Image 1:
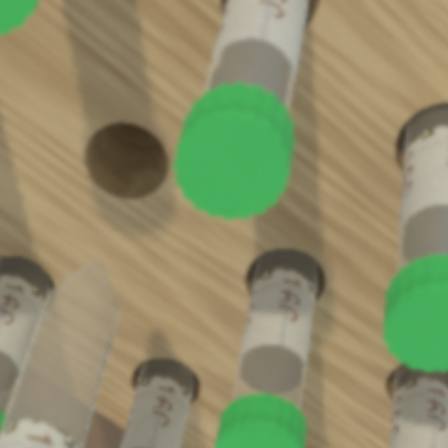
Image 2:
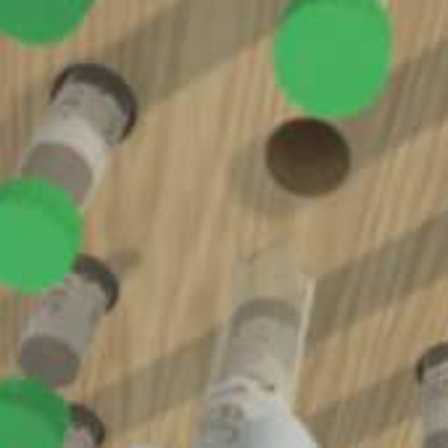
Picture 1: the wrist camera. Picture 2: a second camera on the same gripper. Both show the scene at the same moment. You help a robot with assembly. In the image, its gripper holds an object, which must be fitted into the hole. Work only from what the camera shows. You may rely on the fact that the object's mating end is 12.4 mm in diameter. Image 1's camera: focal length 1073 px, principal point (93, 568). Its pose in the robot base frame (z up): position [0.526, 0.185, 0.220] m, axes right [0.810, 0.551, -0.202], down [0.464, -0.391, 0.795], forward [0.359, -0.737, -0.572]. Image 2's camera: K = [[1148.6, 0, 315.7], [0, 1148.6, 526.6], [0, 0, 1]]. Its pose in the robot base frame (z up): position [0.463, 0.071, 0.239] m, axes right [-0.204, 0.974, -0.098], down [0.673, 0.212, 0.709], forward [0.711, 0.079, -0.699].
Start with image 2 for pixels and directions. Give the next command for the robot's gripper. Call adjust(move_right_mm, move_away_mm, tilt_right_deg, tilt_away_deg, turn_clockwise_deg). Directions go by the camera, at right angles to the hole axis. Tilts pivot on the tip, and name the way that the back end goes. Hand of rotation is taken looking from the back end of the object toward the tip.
adjust(1.0, -0.9, 0, 0, 0)

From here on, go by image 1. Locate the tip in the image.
(95, 267)

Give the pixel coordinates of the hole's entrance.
(126, 162)

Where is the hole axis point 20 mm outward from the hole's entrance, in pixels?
(105, 228)

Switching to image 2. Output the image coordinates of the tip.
(282, 246)

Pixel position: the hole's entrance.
(307, 158)

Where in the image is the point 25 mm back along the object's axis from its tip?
(263, 336)

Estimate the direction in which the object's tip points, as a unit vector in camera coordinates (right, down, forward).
[0.10, -0.71, 0.70]

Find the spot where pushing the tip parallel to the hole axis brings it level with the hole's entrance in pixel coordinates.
(301, 161)

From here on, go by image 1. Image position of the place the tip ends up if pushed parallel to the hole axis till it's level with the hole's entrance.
(127, 168)
